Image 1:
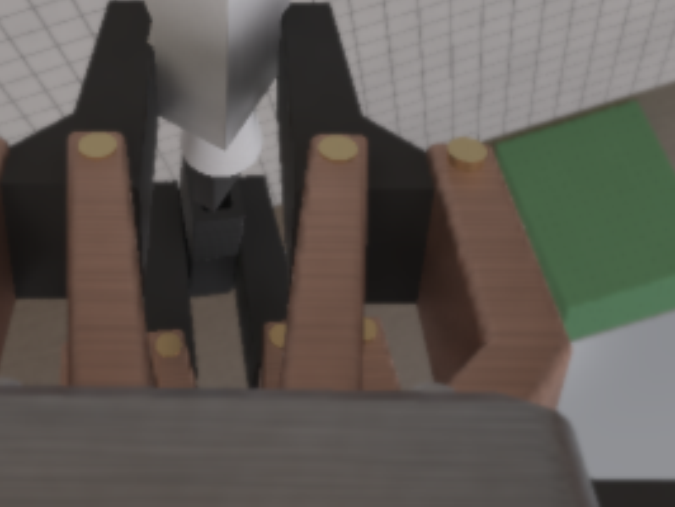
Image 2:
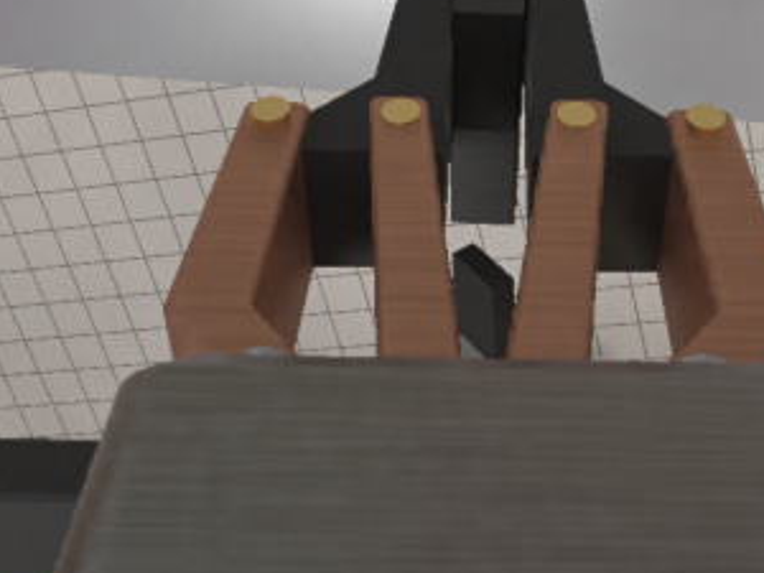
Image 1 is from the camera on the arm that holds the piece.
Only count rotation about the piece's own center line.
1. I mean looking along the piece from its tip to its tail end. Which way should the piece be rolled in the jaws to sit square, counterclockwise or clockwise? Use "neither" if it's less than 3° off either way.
Clockwise

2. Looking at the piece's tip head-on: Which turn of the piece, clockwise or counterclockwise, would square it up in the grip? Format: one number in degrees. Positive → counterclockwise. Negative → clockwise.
-31
